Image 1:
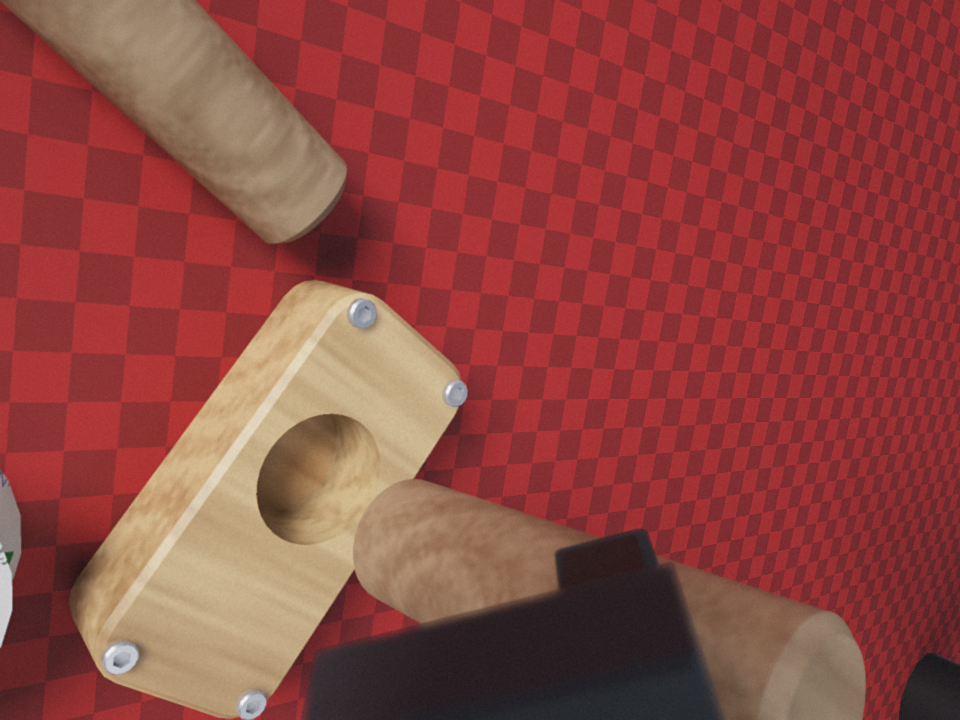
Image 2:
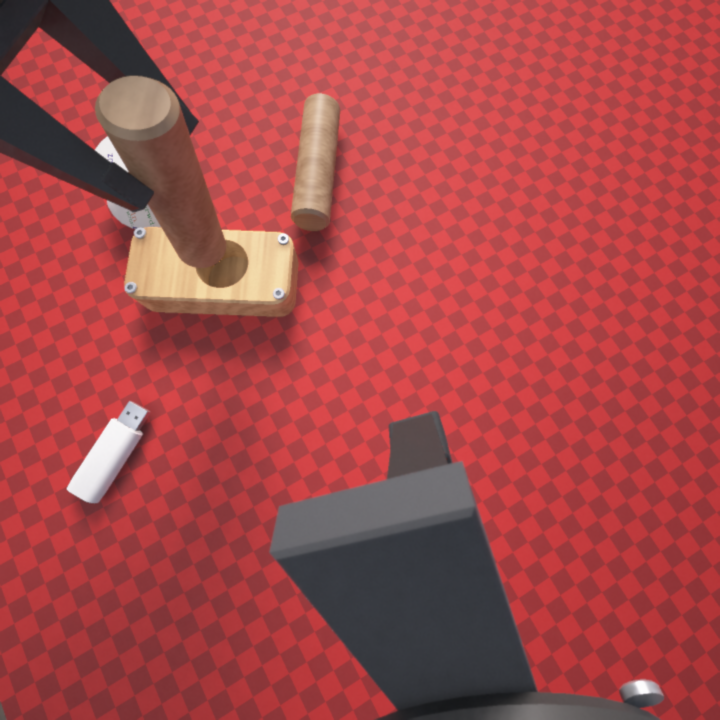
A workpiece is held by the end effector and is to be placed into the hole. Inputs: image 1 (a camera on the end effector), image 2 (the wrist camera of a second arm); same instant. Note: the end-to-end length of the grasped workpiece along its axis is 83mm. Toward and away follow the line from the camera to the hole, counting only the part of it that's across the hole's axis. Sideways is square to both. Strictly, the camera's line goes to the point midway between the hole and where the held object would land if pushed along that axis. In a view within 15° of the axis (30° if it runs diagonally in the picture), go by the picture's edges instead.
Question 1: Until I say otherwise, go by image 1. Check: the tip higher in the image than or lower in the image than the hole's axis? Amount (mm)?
1 mm lower
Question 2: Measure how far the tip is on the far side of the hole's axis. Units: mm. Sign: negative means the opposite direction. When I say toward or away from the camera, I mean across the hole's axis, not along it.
5
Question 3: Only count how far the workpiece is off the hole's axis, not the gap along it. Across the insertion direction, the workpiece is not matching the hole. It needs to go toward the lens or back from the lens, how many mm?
Toward the lens, 5 mm.
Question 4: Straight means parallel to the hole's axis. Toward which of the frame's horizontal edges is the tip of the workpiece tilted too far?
Toward the bottom edge
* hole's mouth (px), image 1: (321, 479)
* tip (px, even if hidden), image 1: (400, 537)
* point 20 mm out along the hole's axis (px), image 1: (369, 512)
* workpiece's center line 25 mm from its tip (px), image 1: (485, 574)
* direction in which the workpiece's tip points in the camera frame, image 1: [-0.65, -0.08, 0.76]
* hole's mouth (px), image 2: (221, 263)
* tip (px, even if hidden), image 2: (202, 248)
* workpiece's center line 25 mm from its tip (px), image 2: (188, 218)
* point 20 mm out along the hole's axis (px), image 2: (209, 245)
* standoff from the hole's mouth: 26 mm
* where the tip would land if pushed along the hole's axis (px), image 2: (219, 271)
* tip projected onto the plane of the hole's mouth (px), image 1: (334, 492)
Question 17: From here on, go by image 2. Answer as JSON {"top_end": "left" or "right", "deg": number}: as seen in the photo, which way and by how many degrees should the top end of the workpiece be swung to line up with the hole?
{"top_end": "left", "deg": 7}
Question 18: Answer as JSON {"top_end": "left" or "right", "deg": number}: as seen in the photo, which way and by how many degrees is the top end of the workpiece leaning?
{"top_end": "right", "deg": 7}
